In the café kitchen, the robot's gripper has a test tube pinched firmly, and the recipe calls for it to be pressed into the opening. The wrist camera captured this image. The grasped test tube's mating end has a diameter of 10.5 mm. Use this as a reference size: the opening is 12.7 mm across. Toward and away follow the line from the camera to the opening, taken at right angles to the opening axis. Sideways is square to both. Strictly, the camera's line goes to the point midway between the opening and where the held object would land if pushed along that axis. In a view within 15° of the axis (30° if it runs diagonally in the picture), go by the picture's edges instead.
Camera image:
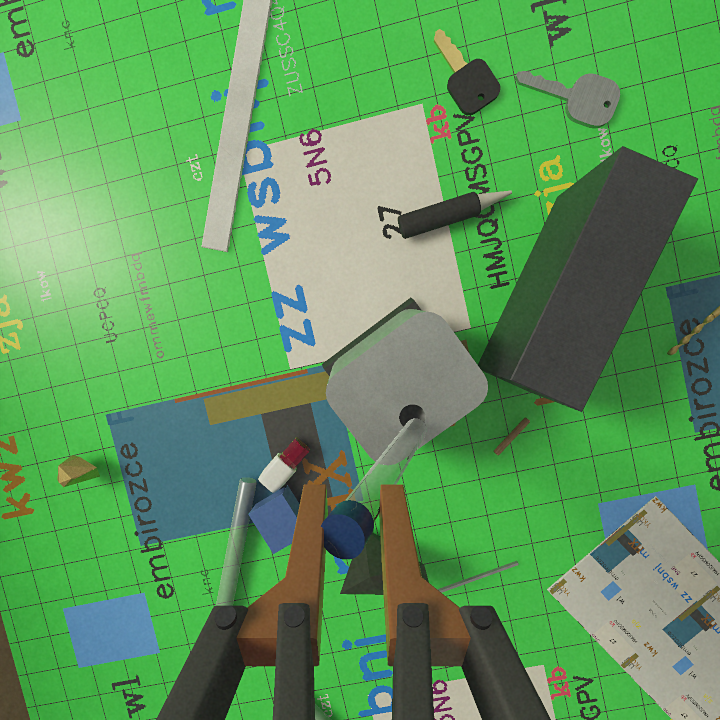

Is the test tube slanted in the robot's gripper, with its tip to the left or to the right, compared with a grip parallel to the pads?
Right

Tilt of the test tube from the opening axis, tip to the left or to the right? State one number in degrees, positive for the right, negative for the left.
+16.6

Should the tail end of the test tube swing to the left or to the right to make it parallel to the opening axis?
Right

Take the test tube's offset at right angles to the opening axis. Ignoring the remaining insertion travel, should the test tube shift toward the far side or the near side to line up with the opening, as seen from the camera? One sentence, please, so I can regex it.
It should shift toward the near side.

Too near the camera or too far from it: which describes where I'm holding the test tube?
Too far from it.

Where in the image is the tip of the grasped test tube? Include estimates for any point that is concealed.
x=416, y=428

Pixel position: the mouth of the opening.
x=412, y=417

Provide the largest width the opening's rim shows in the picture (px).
26

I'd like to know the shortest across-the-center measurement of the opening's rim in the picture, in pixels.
25

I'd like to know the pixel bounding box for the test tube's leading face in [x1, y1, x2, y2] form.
[406, 419, 426, 438]

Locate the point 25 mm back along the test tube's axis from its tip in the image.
x=405, y=444

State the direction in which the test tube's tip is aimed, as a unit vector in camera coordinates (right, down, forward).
[0.32, -0.14, 0.94]

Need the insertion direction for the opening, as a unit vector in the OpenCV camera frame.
[0.00, -0.14, 0.99]

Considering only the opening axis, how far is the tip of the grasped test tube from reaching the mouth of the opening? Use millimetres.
2.7 mm

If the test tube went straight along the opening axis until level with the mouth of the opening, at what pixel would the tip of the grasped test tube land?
x=415, y=427

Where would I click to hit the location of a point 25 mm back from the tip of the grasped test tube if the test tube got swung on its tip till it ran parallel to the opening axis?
x=424, y=445
